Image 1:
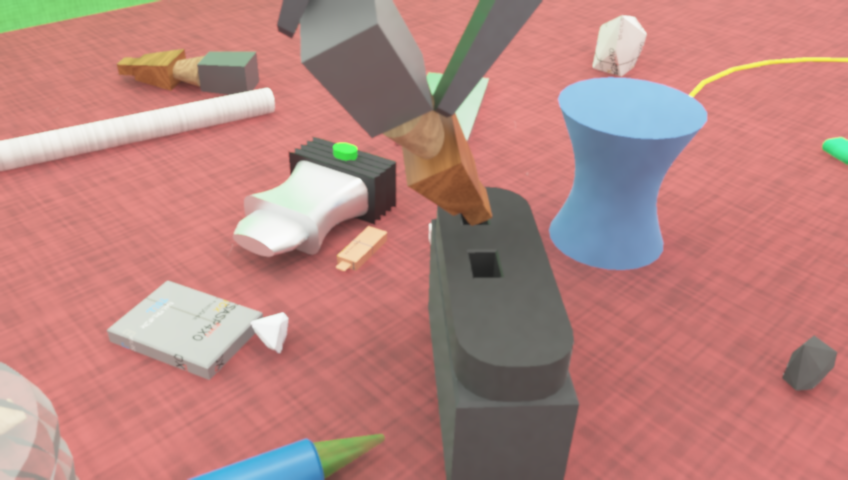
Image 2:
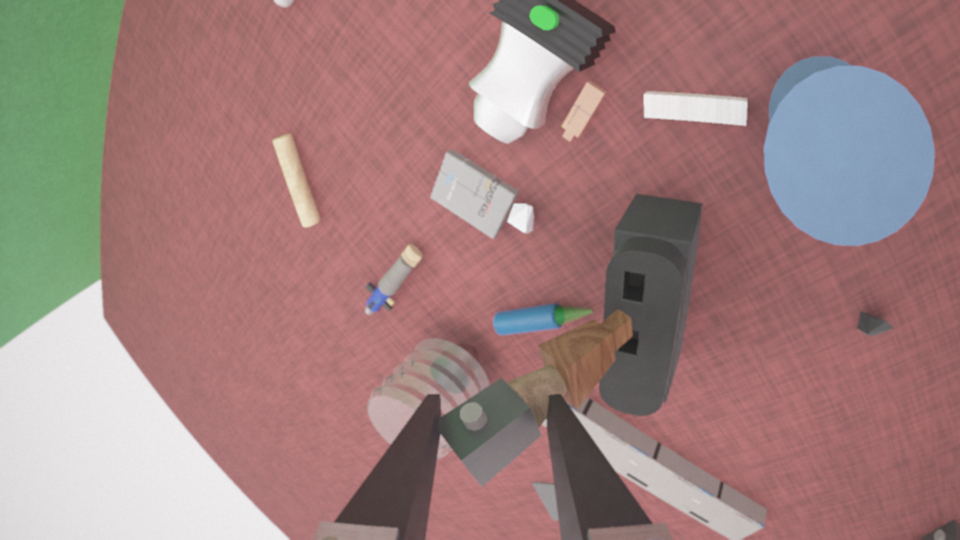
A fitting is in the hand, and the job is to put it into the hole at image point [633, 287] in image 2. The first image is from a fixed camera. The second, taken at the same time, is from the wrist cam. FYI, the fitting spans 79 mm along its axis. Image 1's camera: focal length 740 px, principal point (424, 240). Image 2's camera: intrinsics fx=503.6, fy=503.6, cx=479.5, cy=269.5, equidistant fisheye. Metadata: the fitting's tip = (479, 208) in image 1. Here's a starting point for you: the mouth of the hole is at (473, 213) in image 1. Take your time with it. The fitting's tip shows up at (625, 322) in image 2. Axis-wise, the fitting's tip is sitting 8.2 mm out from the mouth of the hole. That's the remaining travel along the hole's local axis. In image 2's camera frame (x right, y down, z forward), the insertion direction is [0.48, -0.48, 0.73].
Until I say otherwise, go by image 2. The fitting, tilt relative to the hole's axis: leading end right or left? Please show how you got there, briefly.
Leading end at (625, 322)
50 mm back along its center line: (523, 406)
If it were straight, that would be at (582, 414)
The difference has a component of 59.6 px left
At about 3.04 px/mm, that's 59.6 / 3.04 = 19.6 mm
Its back end leans asin(19.6 / 50) = 23° that way, so its leading end points right
So: right

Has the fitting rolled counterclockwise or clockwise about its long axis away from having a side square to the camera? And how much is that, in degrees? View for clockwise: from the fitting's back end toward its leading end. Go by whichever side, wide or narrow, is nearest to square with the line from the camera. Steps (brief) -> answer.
Across its leading end, its midline runs from (620, 318) to (631, 326)
Square to the camera, that would run from (620, 315) to (631, 328)
So it's rolled about 31° counterclockwise
So: counterclockwise, 31 deg

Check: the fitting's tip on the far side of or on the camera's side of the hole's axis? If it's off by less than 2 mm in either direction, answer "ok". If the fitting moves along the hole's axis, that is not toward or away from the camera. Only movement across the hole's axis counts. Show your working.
Image 2: leading end at (625, 322), hole at (633, 287)
Image 1: leading end at (479, 208), hole at (473, 213)
Let g be the gap along the axis, d the offset away from image 2's camera, and s the offset to the right in image 2
s ≈ 2.8 mm
In image 2 it looks 12.8 mm out along the axis: 0.56 g + 0.83 d - 0.01 s = 12.8
In image 1 it looks 1.5 mm out along the axis: 0.85 g - 0.53 d - 0.06 s = 1.5
Solving: g = 8.2 mm, d = 9.9 mm
So: far side

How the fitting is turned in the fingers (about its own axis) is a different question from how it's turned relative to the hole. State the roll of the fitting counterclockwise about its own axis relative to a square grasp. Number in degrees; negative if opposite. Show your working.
Across its leading end, its midline runs from (620, 318) to (631, 326)
Square in the fingers, that would run from (620, 316) to (631, 328)
So it's rolled about 25° counterclockwise
So: 25

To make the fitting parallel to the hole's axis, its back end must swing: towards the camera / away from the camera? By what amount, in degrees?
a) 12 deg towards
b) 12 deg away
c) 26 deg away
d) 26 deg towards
d

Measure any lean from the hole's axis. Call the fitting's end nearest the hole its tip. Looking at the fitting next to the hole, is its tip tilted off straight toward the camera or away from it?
Its tip is tilted off toward the camera.
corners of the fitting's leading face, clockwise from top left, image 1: (467, 199), (486, 191), (492, 217), (472, 225)
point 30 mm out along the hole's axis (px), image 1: (480, 125)
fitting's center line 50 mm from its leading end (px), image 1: (398, 96)
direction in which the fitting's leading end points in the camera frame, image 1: [0.45, 0.51, 0.73]
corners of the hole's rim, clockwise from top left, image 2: (624, 271), (644, 275), (642, 303), (622, 299)
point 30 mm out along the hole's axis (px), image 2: (611, 334)
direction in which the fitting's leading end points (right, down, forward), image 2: [0.79, -0.56, 0.24]
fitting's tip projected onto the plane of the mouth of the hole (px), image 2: (631, 310)
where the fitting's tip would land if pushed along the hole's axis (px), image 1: (477, 231)

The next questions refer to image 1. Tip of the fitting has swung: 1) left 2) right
2

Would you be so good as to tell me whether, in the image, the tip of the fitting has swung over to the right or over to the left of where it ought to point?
It has swung 26° over to the right.
